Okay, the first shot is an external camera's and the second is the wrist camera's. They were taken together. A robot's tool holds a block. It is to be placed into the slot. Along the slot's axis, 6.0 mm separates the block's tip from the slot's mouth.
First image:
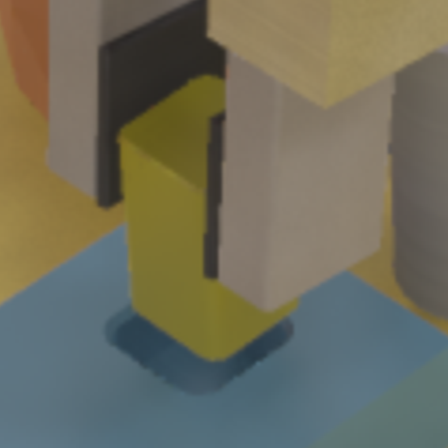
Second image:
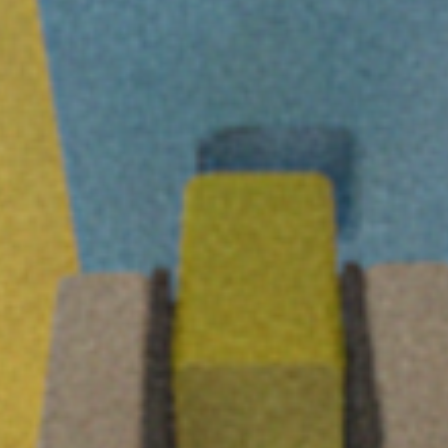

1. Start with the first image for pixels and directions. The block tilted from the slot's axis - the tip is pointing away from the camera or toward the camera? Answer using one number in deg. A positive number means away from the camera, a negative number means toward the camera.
2
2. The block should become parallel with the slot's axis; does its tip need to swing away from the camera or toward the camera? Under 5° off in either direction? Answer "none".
none
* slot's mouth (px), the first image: (198, 329)
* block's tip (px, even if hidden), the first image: (215, 303)
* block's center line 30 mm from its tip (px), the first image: (207, 133)
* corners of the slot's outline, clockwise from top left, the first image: (102, 330), (200, 265), (295, 328), (197, 395)
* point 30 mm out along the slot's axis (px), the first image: (189, 157)
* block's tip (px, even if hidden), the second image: (259, 227)
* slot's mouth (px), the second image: (280, 190)
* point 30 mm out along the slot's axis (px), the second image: (292, 373)
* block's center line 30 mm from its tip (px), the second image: (259, 420)
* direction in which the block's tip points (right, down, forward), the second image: [0.01, -0.58, 0.81]
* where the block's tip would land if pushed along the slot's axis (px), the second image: (257, 195)
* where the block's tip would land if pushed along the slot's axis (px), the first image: (217, 337)
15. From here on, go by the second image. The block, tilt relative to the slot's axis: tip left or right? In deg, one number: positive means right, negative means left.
1
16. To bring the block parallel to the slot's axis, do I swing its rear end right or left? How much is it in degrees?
right, 1°
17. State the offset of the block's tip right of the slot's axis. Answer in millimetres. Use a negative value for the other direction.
-3
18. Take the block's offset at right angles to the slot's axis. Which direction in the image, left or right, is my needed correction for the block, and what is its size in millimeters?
Right, 3 mm
